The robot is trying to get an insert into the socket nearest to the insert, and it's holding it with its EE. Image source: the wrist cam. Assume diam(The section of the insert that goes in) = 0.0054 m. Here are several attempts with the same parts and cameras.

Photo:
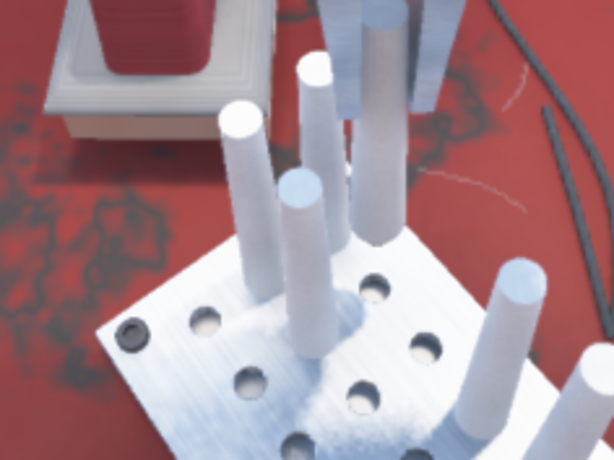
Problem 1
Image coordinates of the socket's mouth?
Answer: (375, 287)

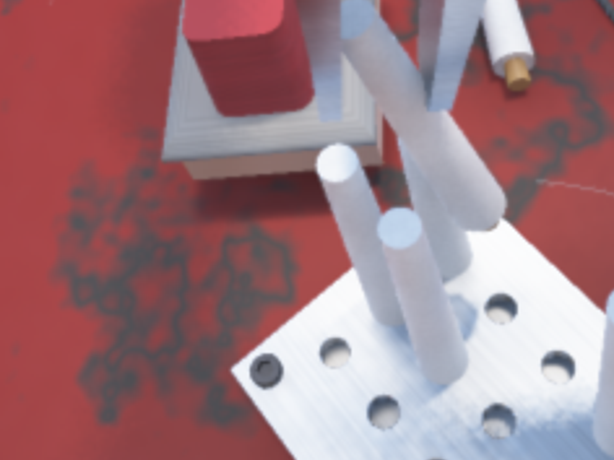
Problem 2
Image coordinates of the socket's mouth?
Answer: (501, 308)

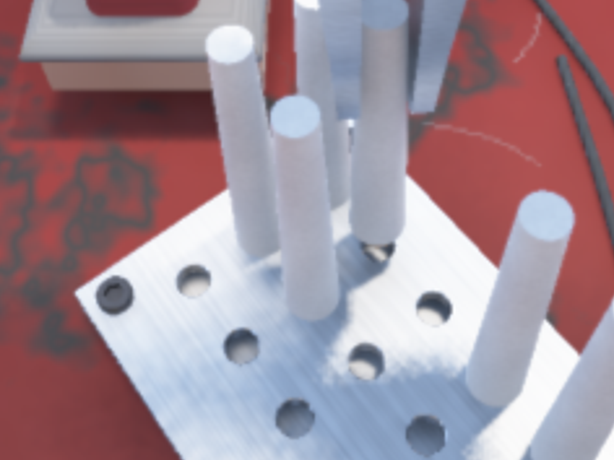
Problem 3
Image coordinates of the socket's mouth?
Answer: (378, 244)

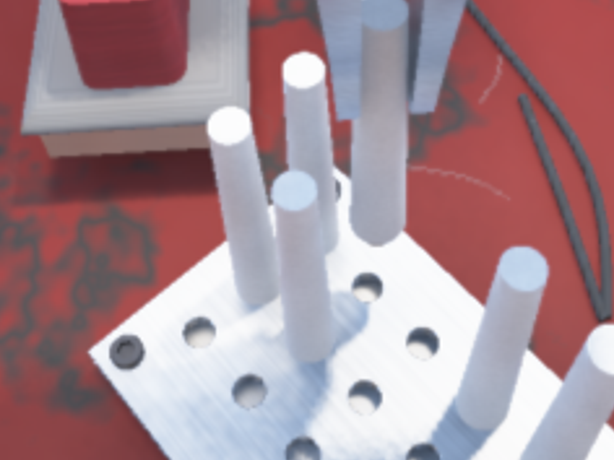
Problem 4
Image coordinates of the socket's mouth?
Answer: (367, 286)

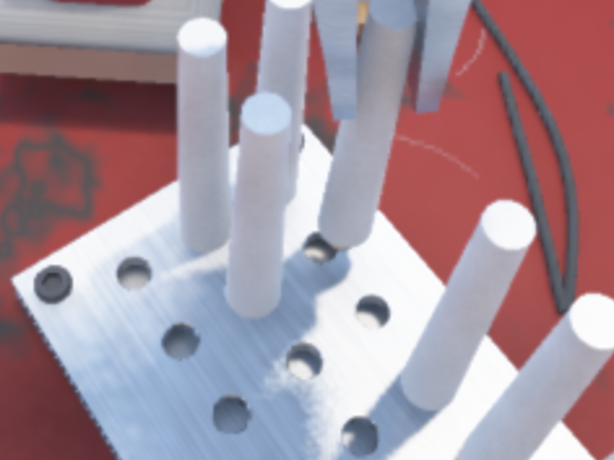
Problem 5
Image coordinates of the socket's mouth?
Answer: (320, 246)
